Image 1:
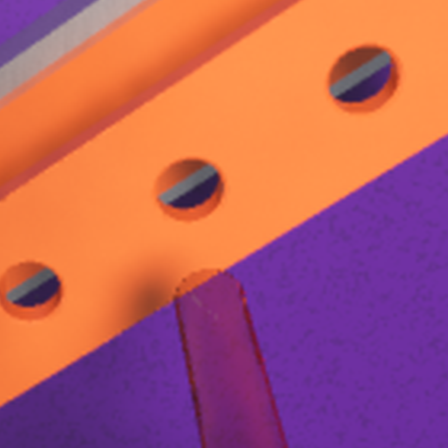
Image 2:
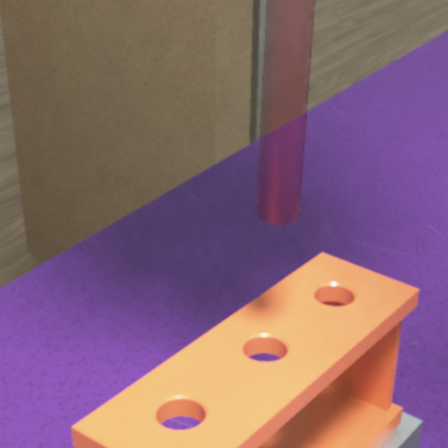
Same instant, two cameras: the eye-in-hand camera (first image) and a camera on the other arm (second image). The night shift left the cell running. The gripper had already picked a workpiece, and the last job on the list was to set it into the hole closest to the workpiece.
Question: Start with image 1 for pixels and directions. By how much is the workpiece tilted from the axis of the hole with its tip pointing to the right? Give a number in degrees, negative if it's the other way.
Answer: +1

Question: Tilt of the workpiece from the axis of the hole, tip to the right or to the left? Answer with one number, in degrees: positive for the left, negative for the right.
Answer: -1
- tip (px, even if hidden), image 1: (208, 297)
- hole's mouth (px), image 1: (190, 192)
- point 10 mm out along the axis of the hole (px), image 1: (197, 214)
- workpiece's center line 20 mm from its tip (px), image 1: (223, 360)
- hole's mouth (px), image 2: (265, 347)
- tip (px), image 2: (277, 216)
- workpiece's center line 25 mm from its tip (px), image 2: (283, 125)
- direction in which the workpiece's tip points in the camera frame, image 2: [-0.06, 0.86, 0.50]
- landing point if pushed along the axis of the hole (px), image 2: (271, 345)
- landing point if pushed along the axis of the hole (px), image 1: (178, 195)

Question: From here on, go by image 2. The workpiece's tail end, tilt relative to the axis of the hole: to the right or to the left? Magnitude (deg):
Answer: right, 1°
